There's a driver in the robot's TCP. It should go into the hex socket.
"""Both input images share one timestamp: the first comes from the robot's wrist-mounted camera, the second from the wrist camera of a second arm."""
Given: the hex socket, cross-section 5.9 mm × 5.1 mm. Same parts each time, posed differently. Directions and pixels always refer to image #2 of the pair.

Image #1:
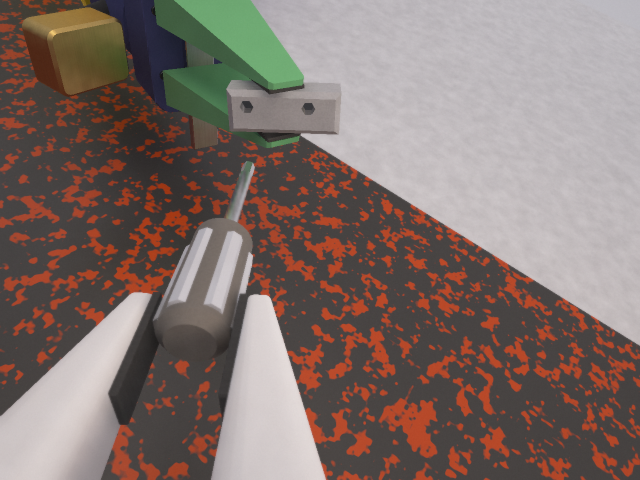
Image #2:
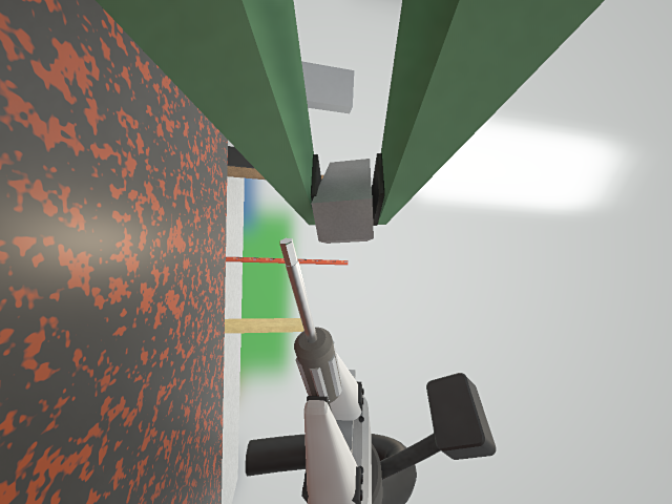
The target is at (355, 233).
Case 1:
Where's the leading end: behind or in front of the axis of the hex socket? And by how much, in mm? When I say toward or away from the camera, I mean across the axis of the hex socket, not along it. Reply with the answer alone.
behind, 6 mm
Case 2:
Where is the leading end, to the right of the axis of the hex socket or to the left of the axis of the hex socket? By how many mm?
left, 26 mm
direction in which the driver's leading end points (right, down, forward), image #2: [-0.11, -0.83, -0.55]
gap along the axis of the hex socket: 1 mm

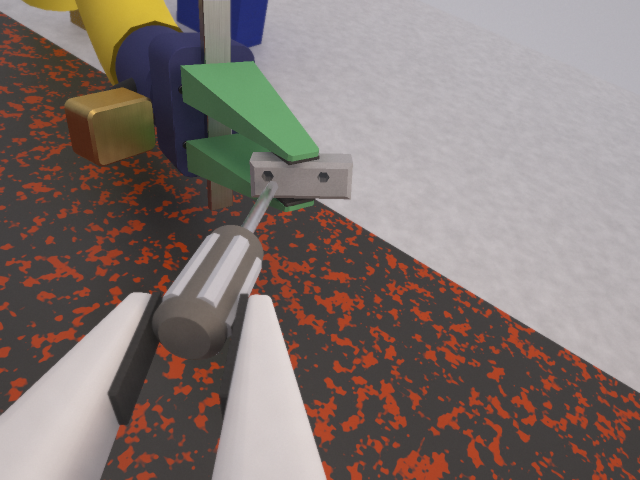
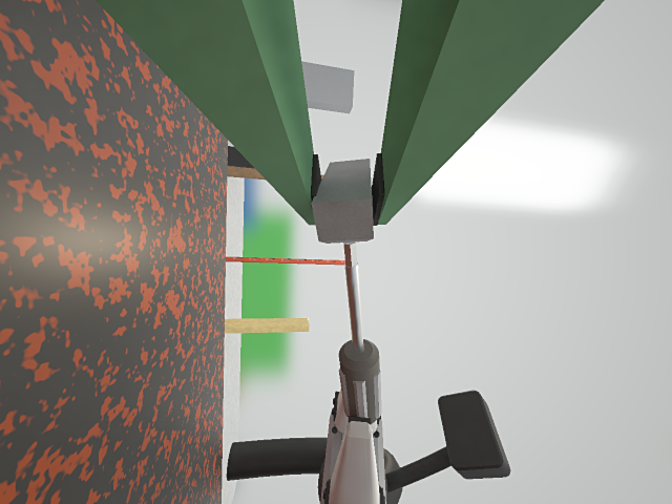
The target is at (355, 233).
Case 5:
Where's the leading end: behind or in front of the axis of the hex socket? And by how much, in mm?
behind, 3 mm
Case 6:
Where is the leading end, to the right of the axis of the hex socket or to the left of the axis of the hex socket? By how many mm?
left, 2 mm
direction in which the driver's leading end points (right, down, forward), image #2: [-0.09, -0.89, -0.45]
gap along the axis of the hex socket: 5 mm

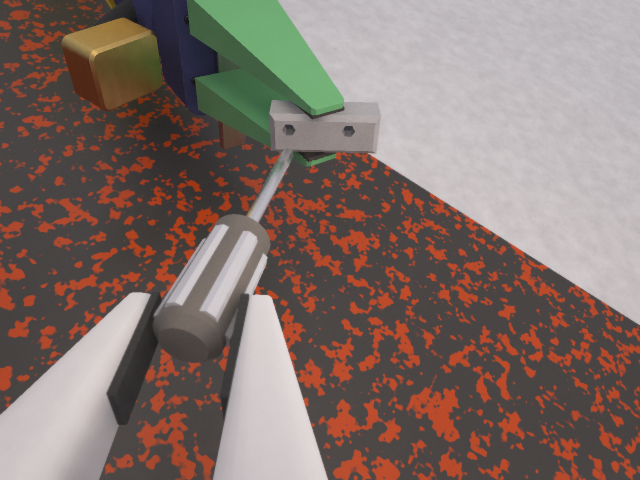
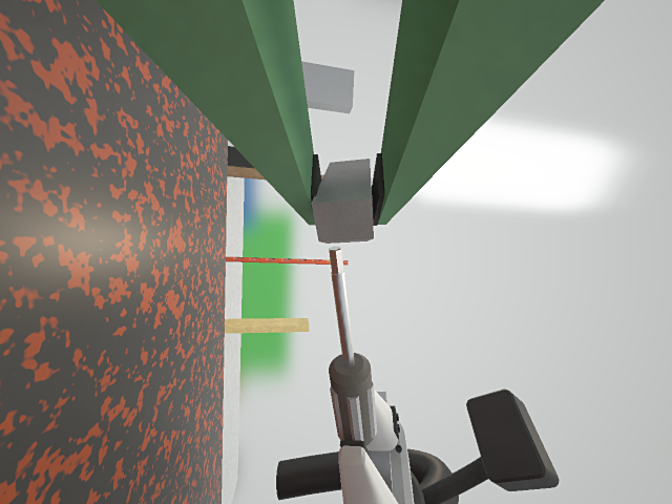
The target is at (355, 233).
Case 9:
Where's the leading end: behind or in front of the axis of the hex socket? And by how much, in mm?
behind, 1 mm
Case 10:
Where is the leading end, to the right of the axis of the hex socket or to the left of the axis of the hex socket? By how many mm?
left, 8 mm
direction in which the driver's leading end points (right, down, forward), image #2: [-0.11, -0.92, -0.38]
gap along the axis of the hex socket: 6 mm

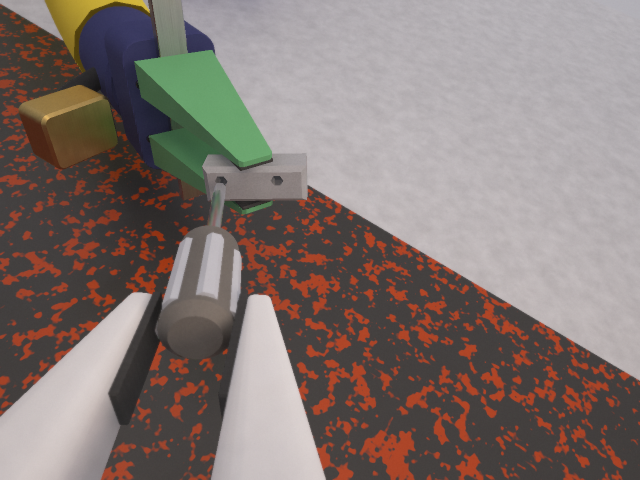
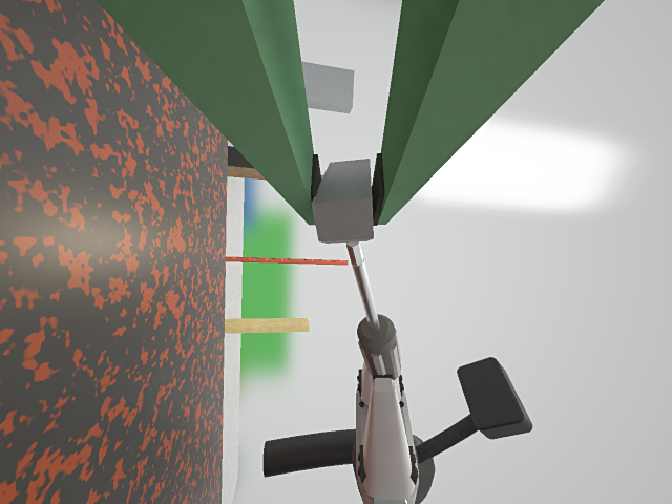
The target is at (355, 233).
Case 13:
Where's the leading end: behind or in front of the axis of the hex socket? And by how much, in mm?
0 mm
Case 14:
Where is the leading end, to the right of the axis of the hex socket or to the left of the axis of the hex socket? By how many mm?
left, 1 mm
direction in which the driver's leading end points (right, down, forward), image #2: [-0.24, -0.73, -0.64]
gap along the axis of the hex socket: 4 mm

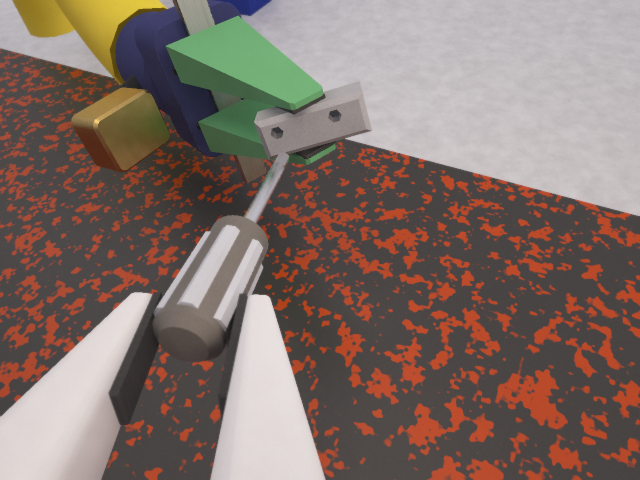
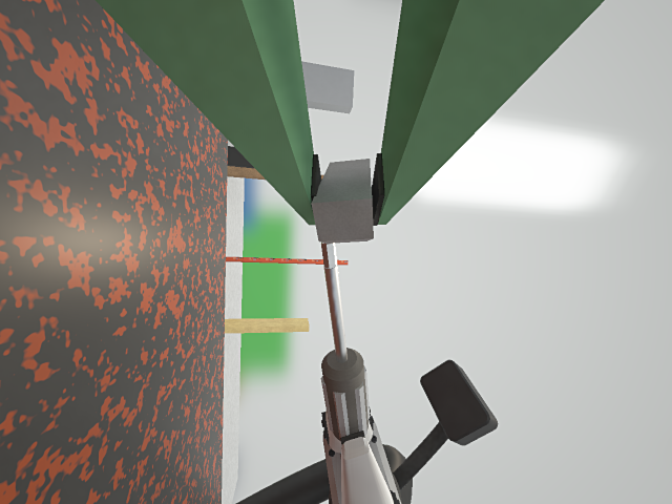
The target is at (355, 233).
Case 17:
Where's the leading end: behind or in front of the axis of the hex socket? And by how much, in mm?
behind, 1 mm
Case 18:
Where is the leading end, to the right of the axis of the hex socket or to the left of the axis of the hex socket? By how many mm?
left, 10 mm
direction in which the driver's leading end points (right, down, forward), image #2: [-0.10, -0.92, -0.39]
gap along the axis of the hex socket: 3 mm
